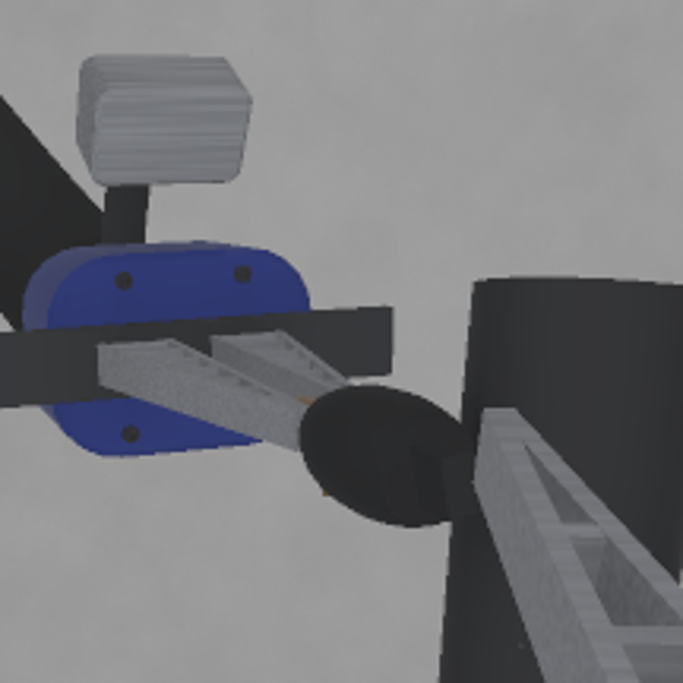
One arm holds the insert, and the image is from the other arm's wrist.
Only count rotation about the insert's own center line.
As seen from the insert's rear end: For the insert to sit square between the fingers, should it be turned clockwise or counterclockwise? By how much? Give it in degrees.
10° counterclockwise

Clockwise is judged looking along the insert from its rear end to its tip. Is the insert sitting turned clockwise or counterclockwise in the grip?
Clockwise

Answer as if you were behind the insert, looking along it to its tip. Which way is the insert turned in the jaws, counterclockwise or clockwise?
Clockwise

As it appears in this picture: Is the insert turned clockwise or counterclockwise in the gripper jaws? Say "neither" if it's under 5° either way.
Counterclockwise
